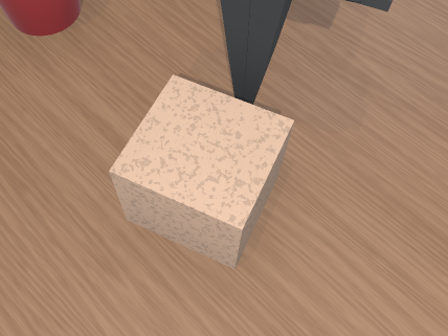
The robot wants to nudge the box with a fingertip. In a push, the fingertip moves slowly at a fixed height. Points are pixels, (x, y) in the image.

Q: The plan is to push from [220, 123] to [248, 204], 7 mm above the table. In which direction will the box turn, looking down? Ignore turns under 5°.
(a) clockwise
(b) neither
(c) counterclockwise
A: a
